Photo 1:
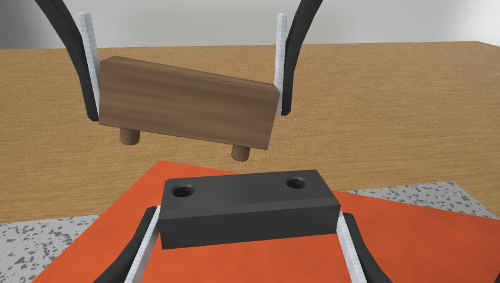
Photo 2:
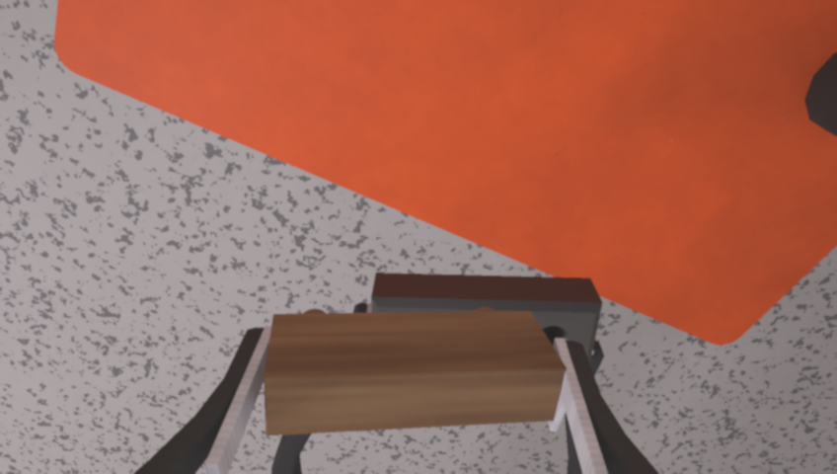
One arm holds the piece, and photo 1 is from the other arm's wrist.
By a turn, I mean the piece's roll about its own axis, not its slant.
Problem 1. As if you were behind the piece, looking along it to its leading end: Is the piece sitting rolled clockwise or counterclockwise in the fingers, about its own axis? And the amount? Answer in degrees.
Clockwise, 3 deg

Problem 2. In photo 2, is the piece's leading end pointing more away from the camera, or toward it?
Away

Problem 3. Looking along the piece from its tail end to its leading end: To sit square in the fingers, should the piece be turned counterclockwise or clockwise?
Counterclockwise

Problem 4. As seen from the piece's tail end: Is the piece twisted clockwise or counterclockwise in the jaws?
Clockwise

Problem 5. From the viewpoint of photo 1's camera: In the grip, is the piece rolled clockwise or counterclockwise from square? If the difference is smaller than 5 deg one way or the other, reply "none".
none
